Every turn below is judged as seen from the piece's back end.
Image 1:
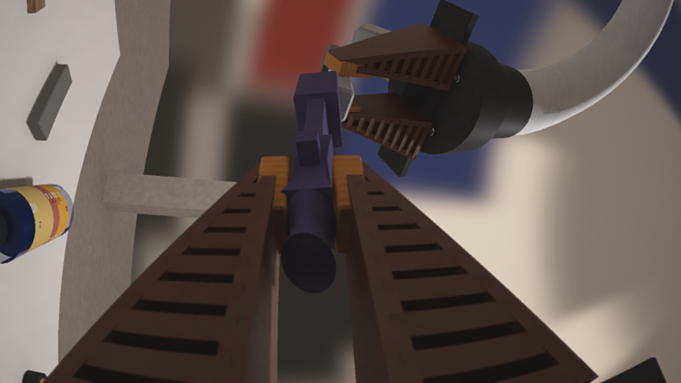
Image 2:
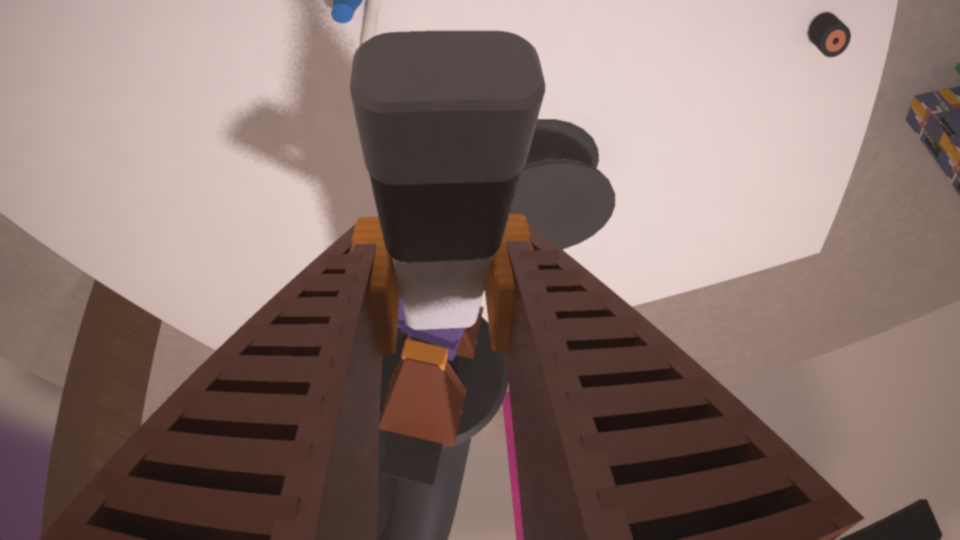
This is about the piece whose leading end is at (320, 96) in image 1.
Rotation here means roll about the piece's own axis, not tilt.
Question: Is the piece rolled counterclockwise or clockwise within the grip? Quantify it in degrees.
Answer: counterclockwise, 7°
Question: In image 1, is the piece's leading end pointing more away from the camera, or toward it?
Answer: away
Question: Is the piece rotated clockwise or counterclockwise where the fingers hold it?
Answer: counterclockwise
